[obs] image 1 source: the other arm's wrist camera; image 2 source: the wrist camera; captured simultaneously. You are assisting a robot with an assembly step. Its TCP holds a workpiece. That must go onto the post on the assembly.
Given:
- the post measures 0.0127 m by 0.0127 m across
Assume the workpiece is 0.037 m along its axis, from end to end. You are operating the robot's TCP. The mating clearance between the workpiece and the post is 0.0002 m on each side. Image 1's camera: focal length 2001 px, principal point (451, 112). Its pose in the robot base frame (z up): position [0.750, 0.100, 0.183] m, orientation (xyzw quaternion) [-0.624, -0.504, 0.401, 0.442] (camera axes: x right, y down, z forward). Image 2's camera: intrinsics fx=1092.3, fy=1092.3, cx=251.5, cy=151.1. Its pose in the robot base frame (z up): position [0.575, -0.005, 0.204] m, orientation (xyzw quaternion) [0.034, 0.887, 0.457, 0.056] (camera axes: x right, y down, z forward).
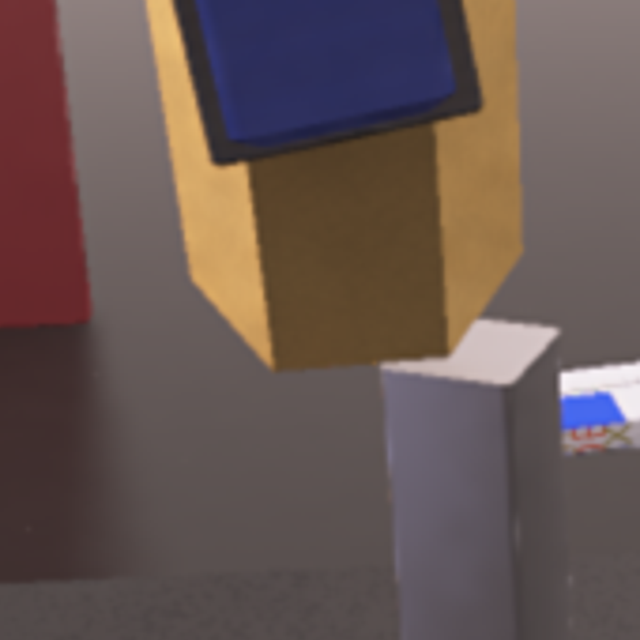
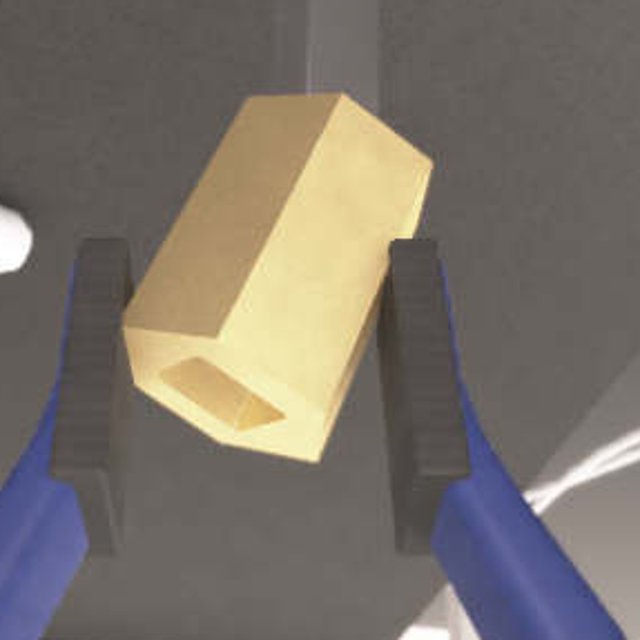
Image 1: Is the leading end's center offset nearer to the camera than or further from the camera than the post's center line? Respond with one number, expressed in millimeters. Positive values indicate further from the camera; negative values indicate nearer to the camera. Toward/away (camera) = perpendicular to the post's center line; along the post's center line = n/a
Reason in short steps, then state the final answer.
Image 1: leading end at (357, 267), post at (471, 348)
Image 2: leading end at (334, 160), post at (320, 152)
Let g be the gap along the axis, d the offset away from image 1's camera, and s the offset to the right in image 1
s ≈ -9.7 mm
In image 1 it looks 7.7 mm out along the axis: 0.92 g + 0.4 d + 0.01 s = 7.7
In image 2 it looks 1.9 mm across the axis (right is positive): 1.0 d - 0.04 s = 1.9
Solving: g = 7.8 mm, d = 1.5 mm
=> +1.5
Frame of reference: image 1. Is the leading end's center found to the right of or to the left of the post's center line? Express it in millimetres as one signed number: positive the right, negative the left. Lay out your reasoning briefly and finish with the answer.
Leading end at (357, 267), post at (471, 348)
Gap along the axis ≈ 7.9 mm
Pushed straight on, it lands at (363, 348)
Its miss has a component of 107.1 px to the left
Scale that way ≈ 11.07 px/mm
Offset = 107.1 / 11.07 = 9.7 mm
=> -9.7
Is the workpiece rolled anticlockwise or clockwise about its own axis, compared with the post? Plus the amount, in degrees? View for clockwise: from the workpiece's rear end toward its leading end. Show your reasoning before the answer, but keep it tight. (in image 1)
Across its leading end, its midline runs from (234, 231) to (487, 306)
Matched to the post, that would run from (230, 236) to (491, 300)
So it's rolled about 4° clockwise
=> 4° clockwise
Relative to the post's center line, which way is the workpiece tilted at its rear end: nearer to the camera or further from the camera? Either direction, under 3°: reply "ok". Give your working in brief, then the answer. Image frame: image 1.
If it were straight, the workpiece would be seen about 69° from end-on
It's seen about 49° from end-on
Its rear end leans 69 - 49 = 20° nearer to the camera, so its leading end points further from the camera
=> Nearer
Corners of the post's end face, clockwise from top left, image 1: (377, 367), (435, 314), (561, 329), (510, 385)
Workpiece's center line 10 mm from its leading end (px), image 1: (349, 180)
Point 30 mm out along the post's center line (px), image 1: (452, 25)
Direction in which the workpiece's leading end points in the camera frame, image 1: [0.04, 0.80, 0.60]
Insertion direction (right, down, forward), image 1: [0.06, 0.96, 0.29]
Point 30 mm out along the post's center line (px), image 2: (313, 339)
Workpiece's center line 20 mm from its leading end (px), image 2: (276, 278)
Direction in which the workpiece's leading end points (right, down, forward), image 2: [0.41, -0.74, 0.54]
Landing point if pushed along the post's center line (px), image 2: (336, 113)
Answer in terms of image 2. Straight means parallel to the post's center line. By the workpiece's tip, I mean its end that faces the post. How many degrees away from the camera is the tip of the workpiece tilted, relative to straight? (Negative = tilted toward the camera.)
2°
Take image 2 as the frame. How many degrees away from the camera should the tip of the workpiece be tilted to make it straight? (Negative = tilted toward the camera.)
-2°
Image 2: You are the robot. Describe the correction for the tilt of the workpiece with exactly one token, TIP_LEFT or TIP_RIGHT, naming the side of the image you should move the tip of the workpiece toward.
TIP_LEFT
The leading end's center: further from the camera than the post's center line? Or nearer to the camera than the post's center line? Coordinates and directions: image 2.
Nearer
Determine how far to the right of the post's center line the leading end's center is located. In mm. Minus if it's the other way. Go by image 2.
+2.0
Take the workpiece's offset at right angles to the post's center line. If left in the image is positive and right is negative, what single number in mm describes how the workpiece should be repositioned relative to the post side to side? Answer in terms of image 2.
+2.0 mm
